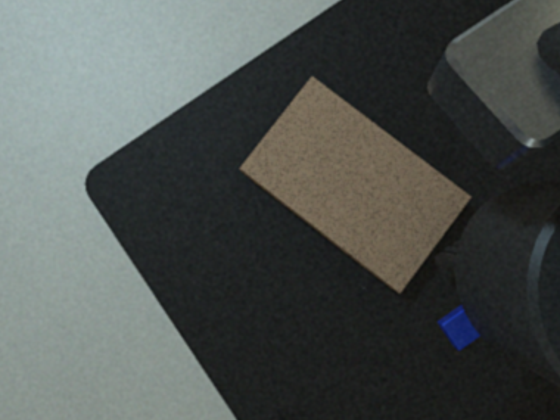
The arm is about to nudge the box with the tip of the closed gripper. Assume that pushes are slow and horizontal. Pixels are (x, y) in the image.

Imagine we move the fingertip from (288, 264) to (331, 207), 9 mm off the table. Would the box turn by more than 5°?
No
